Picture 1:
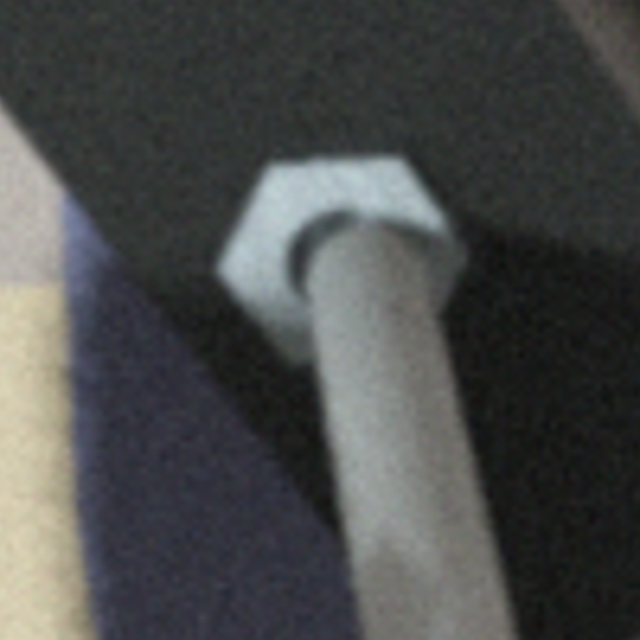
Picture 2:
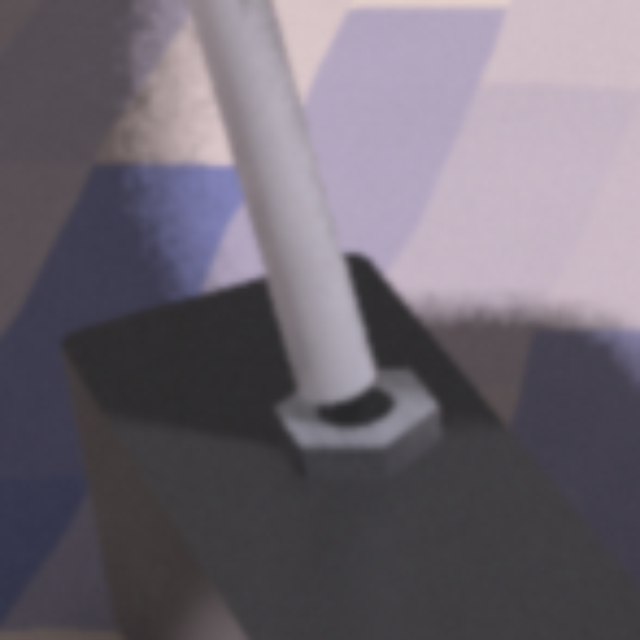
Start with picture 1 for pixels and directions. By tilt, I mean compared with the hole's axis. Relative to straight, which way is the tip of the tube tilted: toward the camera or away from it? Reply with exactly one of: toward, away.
away

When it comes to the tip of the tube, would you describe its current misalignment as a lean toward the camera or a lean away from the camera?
Away

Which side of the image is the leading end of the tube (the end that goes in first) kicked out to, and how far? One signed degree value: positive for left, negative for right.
6.3°

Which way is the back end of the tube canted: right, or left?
It's canted right.

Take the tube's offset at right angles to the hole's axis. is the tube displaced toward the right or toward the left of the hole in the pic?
toward the right
